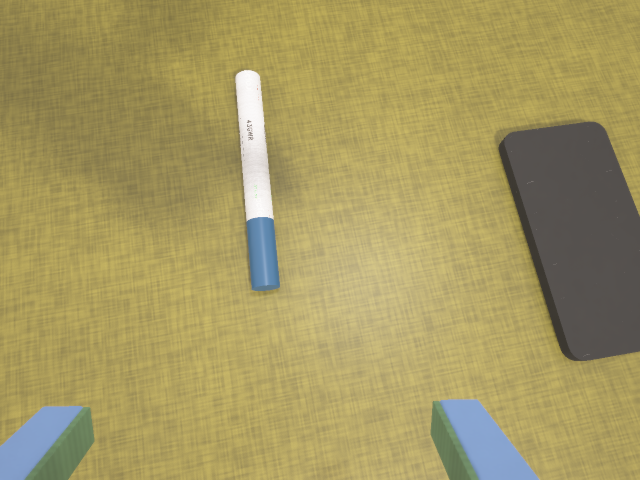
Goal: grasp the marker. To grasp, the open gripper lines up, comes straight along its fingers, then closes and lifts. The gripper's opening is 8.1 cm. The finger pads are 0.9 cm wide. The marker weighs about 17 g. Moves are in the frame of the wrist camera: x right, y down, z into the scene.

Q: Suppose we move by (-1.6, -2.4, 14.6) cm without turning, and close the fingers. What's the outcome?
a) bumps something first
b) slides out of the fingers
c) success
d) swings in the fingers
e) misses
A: c

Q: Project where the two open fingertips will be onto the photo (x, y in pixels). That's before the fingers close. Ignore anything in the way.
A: (197, 274) and (338, 273)
